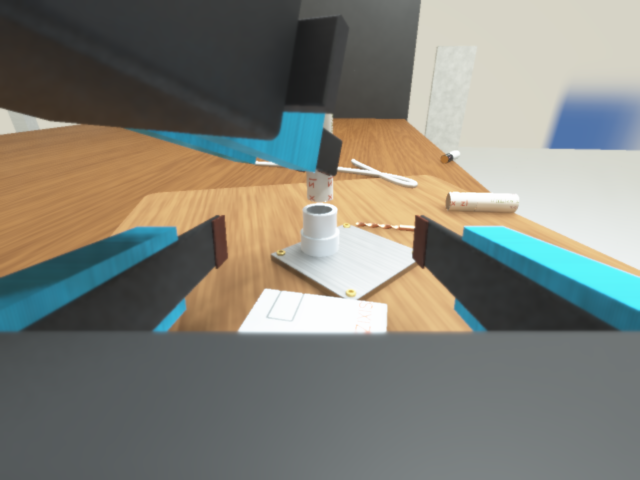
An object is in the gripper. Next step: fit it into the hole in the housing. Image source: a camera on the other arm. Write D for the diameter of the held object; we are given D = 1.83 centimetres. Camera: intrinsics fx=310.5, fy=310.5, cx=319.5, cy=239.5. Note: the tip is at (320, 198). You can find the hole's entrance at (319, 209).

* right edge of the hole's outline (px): (333, 209)
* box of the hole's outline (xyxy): [306, 204, 332, 214]
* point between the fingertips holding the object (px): (320, 156)
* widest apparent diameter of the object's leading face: 26 px
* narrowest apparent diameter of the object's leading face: 8 px
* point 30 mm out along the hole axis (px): (319, 167)
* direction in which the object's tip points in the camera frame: [0.02, 0.90, 0.43]
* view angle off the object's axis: 72°
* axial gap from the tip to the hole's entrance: 8 mm
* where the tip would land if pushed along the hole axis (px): (320, 209)
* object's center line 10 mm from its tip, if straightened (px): (320, 184)

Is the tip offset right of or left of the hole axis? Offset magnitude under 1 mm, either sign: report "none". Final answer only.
none

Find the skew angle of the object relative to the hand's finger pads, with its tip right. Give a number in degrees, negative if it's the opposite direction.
1
